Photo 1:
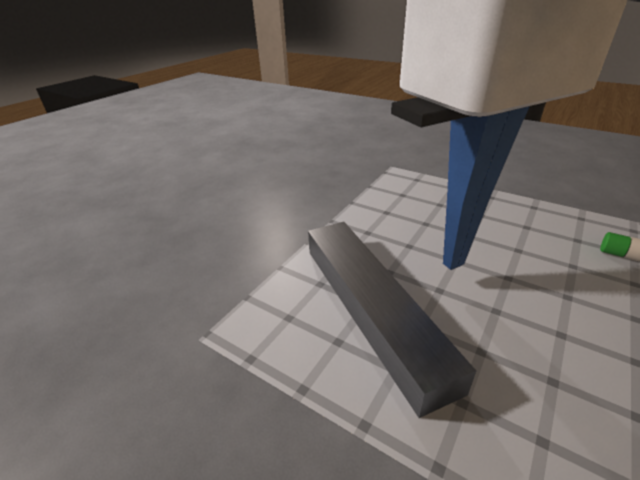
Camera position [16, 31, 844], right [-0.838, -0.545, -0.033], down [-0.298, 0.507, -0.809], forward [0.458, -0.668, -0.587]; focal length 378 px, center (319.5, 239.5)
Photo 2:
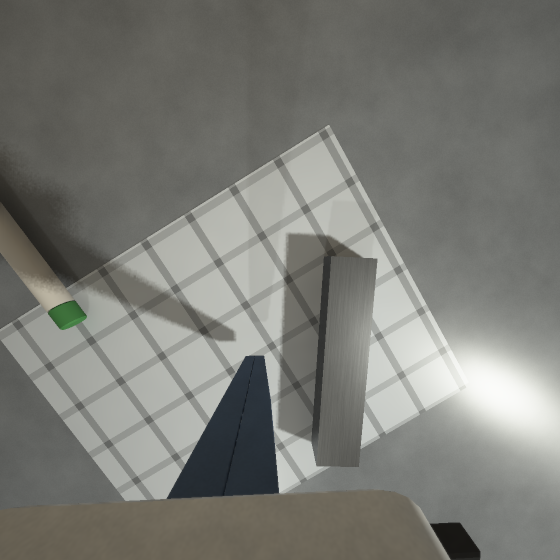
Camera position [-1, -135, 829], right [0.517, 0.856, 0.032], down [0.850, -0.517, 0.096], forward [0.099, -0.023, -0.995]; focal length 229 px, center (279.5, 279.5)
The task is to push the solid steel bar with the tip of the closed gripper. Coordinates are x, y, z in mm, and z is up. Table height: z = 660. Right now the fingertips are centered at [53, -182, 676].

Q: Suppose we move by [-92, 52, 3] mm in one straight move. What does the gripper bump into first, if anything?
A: Nothing

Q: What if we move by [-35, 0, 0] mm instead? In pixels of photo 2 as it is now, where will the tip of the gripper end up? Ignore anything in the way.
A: [228, 318]

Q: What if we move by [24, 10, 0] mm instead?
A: [286, 380]
